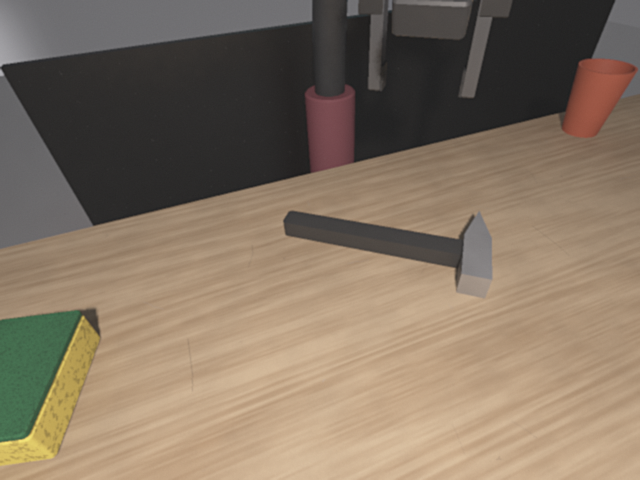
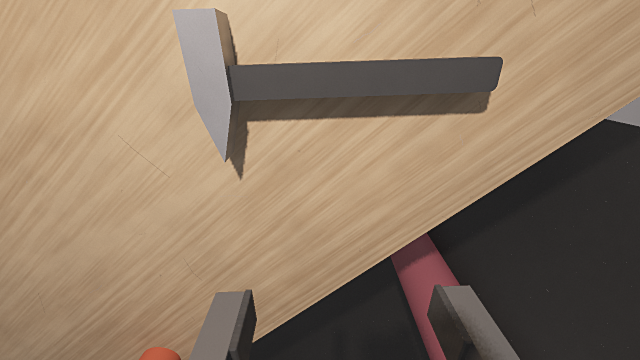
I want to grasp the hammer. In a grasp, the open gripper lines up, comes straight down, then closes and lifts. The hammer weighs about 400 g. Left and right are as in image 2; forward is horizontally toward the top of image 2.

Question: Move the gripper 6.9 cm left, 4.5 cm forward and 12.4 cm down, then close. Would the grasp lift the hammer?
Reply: Yes

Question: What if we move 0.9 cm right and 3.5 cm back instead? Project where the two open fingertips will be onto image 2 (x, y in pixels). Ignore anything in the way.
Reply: (283, 358) and (435, 353)

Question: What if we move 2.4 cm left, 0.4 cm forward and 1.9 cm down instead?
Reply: (207, 263) and (361, 259)
